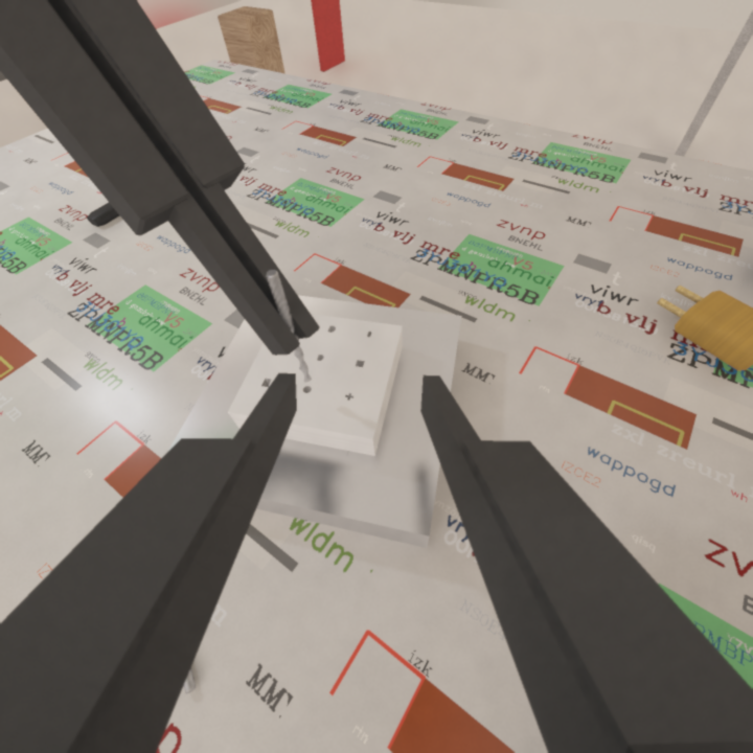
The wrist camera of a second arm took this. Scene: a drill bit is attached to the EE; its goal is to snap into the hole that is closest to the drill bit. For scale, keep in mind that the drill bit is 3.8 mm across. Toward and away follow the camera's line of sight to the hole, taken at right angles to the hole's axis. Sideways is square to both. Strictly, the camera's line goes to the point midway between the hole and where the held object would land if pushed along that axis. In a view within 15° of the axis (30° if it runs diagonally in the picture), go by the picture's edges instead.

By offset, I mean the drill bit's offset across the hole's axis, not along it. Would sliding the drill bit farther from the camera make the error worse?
No
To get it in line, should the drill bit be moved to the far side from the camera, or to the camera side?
To the far side from the camera, 3.3 mm.
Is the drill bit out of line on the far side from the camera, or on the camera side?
On the camera side, 3.3 mm.
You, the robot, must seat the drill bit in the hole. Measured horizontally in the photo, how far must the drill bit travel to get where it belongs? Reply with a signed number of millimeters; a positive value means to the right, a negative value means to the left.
-1.6 mm
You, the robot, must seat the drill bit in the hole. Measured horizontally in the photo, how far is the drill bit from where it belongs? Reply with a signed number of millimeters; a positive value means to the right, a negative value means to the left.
+1.6 mm
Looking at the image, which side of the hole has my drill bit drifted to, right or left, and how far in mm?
Right, 1.6 mm
